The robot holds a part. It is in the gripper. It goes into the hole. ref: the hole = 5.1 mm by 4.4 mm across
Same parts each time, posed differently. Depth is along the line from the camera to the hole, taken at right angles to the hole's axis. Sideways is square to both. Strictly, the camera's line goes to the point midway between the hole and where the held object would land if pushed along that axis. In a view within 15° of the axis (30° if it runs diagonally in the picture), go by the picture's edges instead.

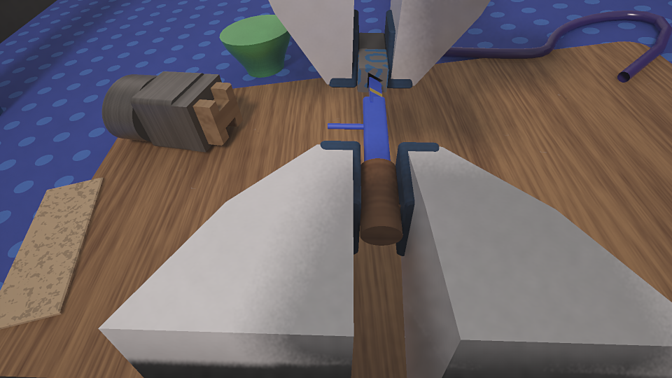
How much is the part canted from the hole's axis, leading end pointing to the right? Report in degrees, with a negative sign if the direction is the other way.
0.0

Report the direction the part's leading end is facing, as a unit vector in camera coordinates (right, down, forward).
[0.03, -0.72, 0.70]

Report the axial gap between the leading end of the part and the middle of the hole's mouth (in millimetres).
0.1

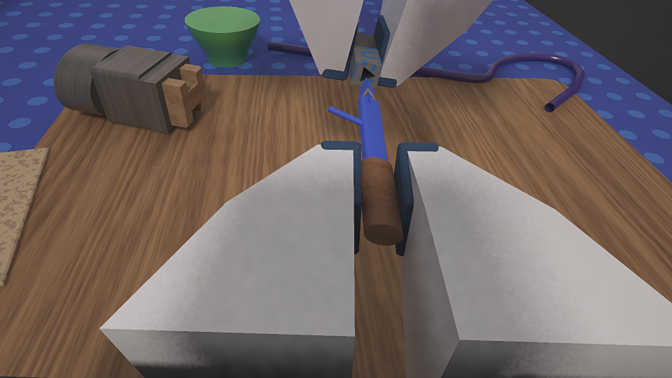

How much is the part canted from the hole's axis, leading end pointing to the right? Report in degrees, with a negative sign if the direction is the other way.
2.4

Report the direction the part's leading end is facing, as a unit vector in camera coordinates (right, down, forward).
[-0.01, -0.71, 0.70]

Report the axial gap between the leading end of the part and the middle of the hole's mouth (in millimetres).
12.0

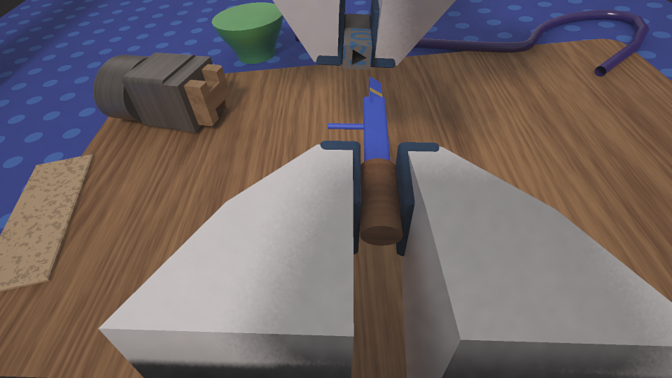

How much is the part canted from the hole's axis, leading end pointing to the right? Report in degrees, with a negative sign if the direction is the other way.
0.0

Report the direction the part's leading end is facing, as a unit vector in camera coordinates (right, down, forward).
[0.03, -0.72, 0.70]

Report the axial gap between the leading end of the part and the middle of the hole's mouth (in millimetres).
11.0

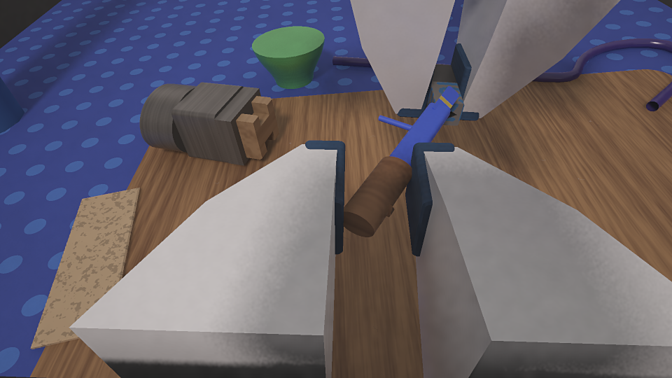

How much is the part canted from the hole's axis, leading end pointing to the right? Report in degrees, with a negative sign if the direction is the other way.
26.0

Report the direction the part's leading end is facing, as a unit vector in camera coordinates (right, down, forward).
[0.51, -0.61, 0.60]

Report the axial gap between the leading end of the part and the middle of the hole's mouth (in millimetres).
0.5

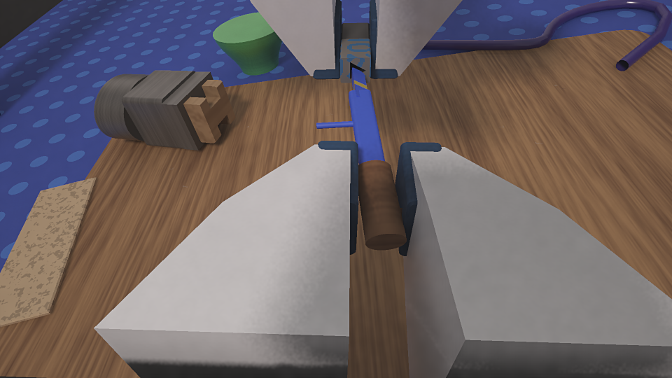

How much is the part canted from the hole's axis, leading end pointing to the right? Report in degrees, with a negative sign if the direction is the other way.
-6.1

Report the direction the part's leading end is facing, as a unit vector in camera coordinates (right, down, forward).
[-0.08, -0.78, 0.63]

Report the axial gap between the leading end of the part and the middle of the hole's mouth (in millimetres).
0.3

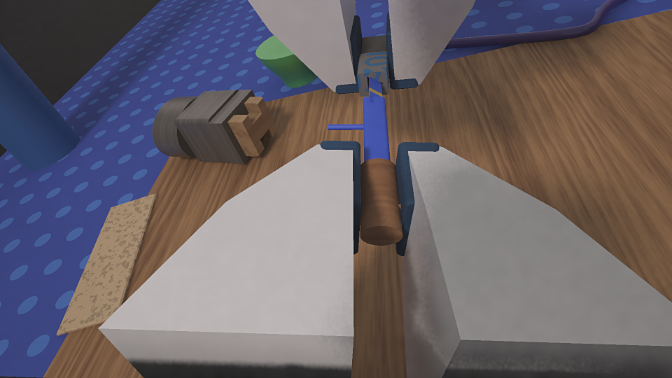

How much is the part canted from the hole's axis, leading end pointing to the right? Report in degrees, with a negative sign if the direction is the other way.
-4.1

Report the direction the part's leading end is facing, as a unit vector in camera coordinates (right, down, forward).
[0.03, -0.72, 0.70]

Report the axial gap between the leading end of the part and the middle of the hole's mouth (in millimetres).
0.3

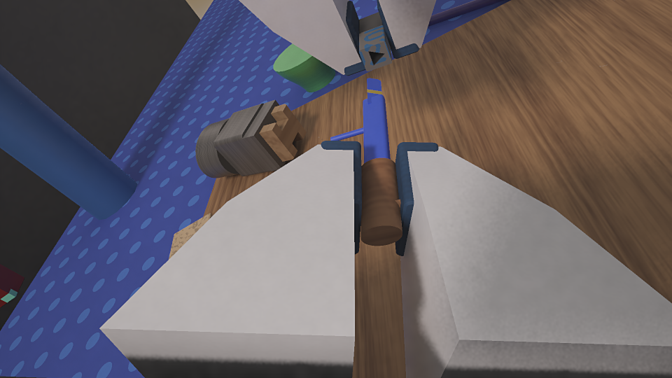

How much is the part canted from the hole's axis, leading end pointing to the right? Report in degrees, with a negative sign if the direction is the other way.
-0.2

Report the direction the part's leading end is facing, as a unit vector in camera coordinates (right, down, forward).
[0.03, -0.72, 0.70]

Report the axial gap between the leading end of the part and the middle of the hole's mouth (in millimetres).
15.1

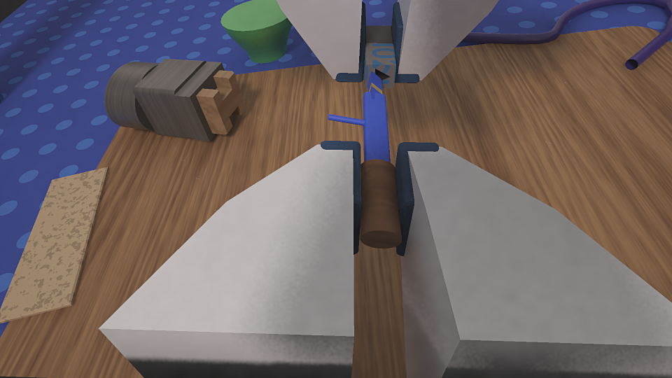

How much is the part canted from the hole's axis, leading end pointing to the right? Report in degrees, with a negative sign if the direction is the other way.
0.0

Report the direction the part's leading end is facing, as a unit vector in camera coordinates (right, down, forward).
[0.03, -0.75, 0.66]

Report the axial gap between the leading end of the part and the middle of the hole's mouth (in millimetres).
0.2
